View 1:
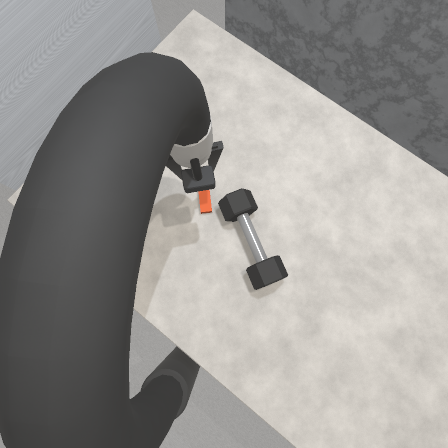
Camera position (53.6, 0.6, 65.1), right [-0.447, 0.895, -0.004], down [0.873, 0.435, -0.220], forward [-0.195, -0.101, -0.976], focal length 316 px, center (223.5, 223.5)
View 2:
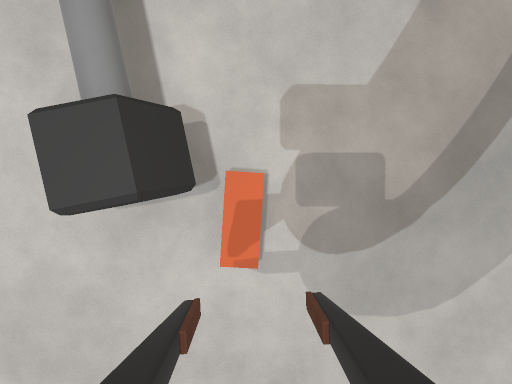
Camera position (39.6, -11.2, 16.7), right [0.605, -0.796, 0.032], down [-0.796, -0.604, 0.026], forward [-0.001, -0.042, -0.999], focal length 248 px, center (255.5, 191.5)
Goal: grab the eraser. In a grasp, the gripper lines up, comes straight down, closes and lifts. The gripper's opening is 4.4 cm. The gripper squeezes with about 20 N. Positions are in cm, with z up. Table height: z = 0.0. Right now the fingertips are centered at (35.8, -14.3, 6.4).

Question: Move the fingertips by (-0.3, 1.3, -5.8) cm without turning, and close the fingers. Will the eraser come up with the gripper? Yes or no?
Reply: Yes

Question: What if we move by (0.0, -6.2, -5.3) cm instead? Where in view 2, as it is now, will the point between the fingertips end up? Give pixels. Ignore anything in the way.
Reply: (329, 321)

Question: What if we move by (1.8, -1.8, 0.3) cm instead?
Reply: (316, 297)
